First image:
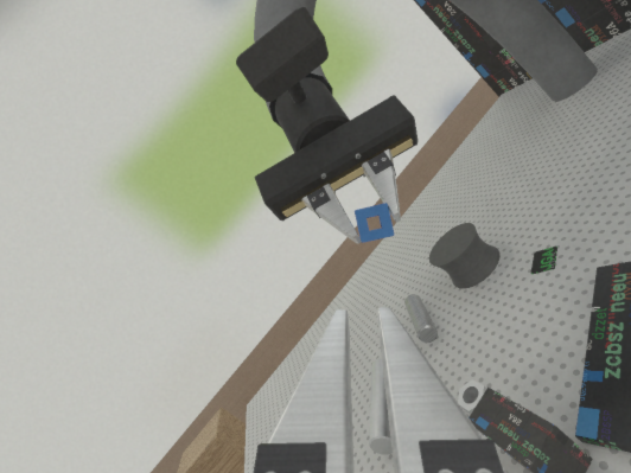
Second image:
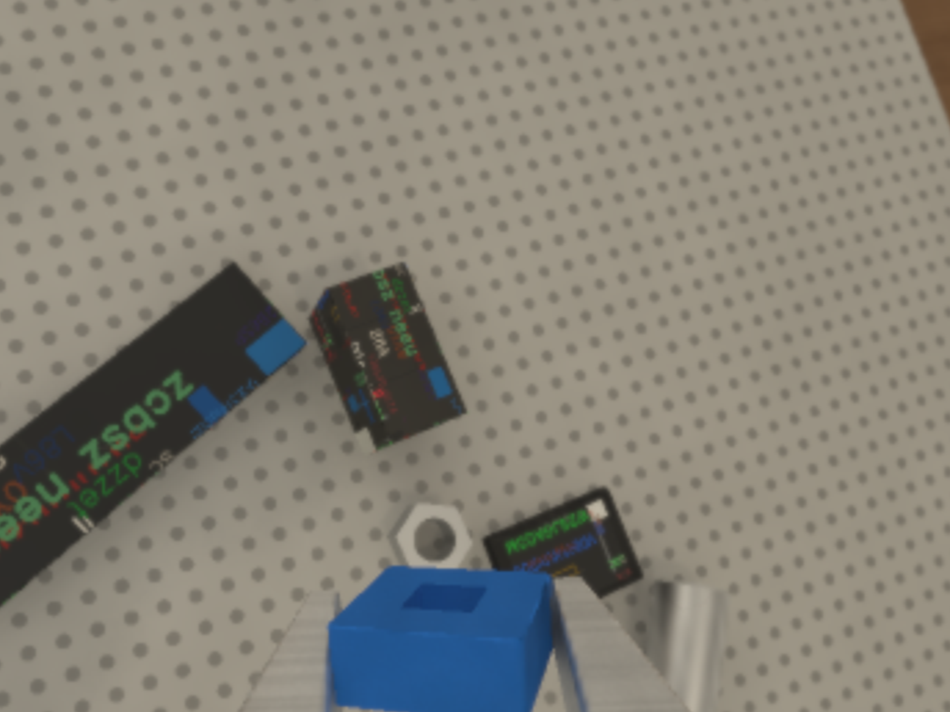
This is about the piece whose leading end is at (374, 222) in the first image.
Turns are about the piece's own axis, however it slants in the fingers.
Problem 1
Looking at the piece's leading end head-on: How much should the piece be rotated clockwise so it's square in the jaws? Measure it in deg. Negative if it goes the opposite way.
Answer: -16.5

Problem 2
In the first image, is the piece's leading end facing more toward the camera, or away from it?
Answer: Toward
